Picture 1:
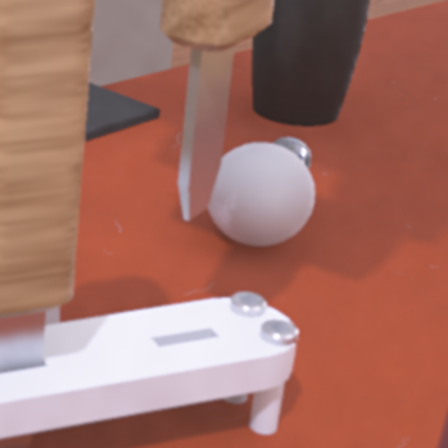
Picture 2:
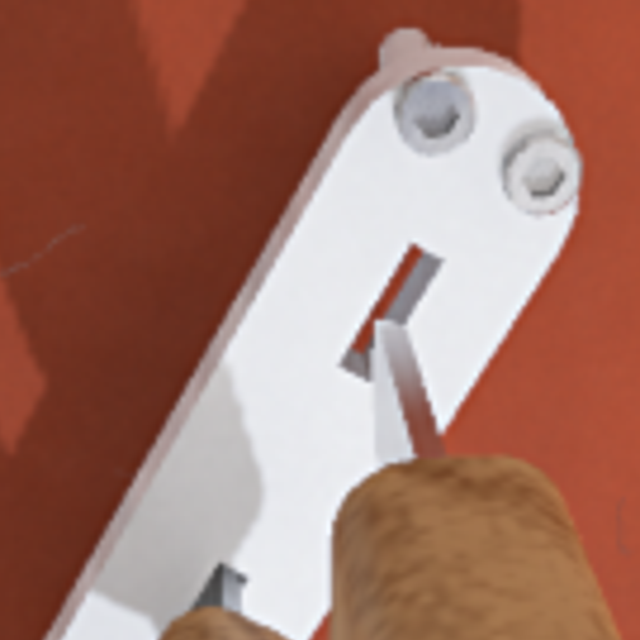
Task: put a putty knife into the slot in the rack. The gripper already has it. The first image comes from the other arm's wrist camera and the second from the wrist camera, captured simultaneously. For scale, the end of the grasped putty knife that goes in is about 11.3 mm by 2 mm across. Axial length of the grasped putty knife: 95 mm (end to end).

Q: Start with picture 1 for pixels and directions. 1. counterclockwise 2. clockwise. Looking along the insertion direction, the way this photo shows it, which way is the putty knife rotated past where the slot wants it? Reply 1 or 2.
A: 1
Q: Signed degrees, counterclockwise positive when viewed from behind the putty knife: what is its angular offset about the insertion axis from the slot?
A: +31
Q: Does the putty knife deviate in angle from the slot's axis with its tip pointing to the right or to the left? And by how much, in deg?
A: Right, 1°
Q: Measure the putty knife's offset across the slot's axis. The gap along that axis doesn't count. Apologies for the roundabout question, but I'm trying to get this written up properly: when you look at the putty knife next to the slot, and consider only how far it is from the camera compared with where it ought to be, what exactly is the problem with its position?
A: It's too far from the camera
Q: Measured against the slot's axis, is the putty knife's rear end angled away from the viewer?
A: No
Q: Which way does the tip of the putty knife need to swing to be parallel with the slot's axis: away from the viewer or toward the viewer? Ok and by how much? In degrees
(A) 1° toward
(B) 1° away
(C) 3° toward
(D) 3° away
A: C
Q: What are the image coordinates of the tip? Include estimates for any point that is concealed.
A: (195, 213)
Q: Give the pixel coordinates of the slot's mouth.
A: (185, 337)
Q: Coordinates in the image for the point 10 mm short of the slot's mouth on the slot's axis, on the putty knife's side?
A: (191, 290)
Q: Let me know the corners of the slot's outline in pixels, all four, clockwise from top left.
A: (150, 337), (211, 327), (220, 336), (158, 347)
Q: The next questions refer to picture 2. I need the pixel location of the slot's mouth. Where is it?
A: (390, 314)
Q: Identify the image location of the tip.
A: (379, 359)
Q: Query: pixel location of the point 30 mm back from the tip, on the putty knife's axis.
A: (432, 552)
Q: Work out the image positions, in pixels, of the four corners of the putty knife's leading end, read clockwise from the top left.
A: (373, 319), (387, 319), (385, 398), (372, 398)
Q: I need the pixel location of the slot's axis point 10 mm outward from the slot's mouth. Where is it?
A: (403, 354)
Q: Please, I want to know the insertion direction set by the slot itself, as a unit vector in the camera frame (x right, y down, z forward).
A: [-0.01, -0.52, 0.85]
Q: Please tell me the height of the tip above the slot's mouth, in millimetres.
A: 22.8 mm
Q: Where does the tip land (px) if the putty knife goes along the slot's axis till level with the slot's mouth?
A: (352, 264)
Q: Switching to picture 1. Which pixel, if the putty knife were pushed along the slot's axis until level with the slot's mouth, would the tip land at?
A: (182, 321)
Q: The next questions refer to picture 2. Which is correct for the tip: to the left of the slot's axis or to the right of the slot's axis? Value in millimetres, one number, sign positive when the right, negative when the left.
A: -1.9
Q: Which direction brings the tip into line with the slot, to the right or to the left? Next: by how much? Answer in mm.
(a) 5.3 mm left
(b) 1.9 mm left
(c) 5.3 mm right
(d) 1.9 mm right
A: d
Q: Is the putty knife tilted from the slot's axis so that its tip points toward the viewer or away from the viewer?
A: Toward
